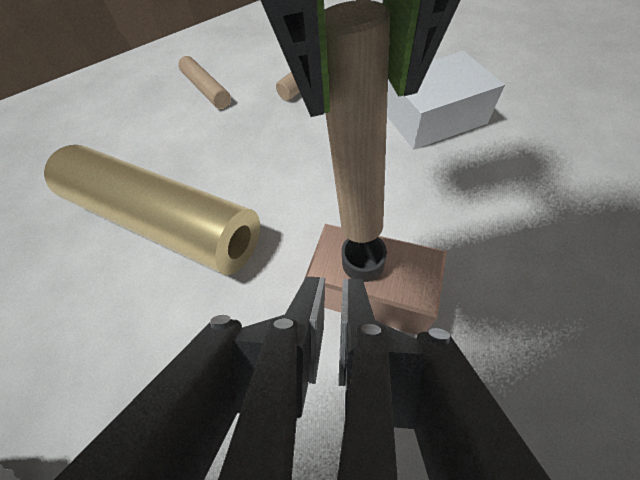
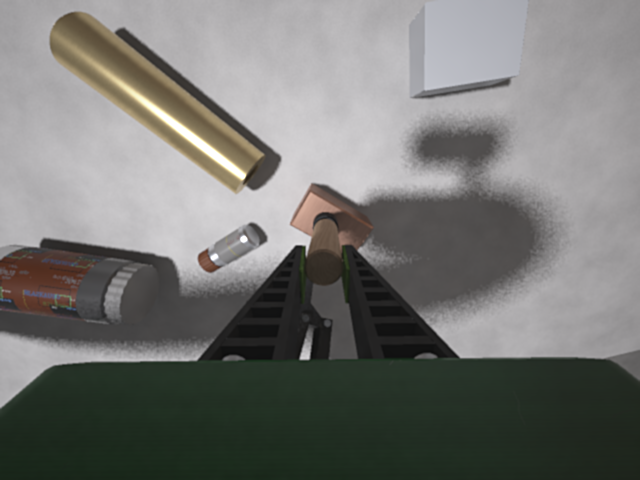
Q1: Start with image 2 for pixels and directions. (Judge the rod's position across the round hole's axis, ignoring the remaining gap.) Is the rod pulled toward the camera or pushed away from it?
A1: pulled
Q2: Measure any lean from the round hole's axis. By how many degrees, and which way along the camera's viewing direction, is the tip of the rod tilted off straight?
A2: 7° away from the camera
